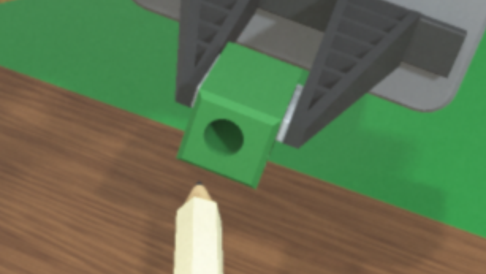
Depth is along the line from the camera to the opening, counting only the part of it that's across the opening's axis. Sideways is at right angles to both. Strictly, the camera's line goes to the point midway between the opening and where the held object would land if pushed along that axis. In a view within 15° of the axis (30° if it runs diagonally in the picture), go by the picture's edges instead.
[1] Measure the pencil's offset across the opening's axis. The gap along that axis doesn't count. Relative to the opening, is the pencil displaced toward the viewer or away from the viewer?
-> Toward the viewer
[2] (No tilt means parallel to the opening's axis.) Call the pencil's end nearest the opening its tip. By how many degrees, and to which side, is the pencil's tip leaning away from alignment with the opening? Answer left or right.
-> 12 degrees, left
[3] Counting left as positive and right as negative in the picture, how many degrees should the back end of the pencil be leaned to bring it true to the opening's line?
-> 12°
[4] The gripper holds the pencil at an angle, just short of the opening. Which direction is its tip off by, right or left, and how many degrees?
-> Left, 12 degrees
